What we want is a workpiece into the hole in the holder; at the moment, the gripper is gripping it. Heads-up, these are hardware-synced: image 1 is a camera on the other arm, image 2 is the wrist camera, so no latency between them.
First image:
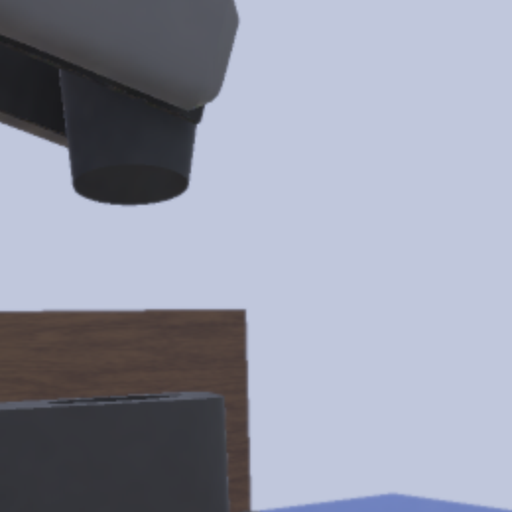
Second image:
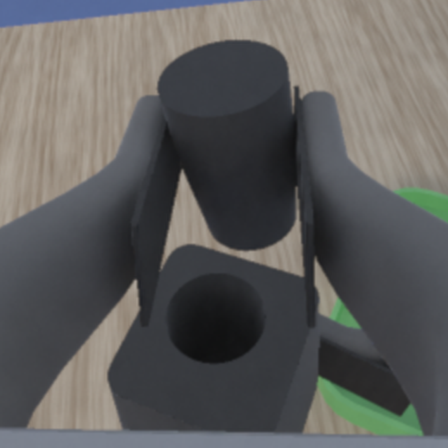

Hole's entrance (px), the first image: (114, 398)
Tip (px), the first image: (130, 186)
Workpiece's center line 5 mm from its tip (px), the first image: (130, 138)
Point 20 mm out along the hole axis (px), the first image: (104, 215)
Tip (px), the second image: (251, 217)
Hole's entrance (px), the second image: (215, 316)
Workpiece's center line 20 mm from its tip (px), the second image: (226, 95)
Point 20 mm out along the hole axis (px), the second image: (204, 230)
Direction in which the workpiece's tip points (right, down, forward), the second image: [0.19, 0.85, 0.50]
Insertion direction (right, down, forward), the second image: [0.08, 0.79, 0.60]
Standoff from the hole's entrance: 21.8 mm
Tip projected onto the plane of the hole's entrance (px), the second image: (258, 311)
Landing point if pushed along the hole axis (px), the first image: (141, 399)
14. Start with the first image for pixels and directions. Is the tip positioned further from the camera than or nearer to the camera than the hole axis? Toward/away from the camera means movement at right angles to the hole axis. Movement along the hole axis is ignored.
Nearer
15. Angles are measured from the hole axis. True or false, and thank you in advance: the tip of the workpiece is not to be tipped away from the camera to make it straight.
False
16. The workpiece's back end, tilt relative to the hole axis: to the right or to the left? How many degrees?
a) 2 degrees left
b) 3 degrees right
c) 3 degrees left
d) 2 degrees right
b
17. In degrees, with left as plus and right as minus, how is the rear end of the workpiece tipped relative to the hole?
-3°
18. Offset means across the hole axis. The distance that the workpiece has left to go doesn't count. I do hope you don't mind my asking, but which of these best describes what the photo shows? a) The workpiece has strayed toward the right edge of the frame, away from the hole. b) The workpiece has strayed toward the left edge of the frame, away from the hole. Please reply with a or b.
a
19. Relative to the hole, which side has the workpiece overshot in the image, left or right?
Right
